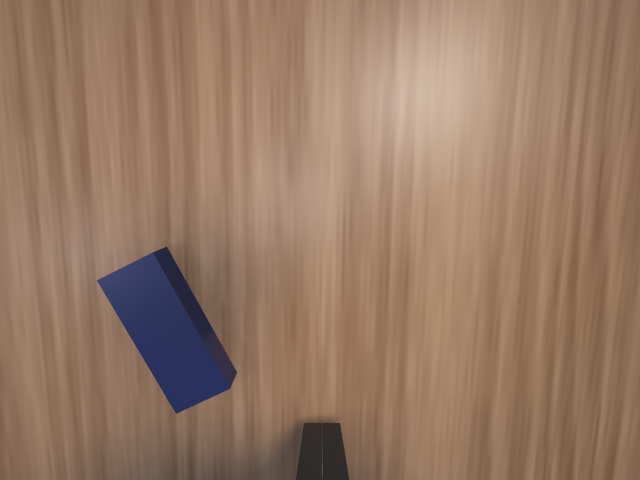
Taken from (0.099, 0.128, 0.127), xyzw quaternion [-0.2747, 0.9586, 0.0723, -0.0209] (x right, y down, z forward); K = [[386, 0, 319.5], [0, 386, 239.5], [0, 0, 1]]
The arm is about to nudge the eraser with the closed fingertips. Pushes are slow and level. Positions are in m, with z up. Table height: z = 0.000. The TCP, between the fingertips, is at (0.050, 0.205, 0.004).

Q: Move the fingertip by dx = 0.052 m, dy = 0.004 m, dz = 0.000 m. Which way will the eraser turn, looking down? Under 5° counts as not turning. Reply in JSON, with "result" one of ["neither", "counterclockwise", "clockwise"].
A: {"result": "clockwise"}

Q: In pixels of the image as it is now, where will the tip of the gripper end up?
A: (187, 379)

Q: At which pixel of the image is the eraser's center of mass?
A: (171, 329)

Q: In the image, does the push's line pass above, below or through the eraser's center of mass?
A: Below it

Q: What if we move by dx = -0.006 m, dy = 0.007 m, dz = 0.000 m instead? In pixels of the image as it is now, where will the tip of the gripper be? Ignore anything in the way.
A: (326, 467)

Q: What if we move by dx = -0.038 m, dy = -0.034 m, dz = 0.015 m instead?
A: (486, 452)
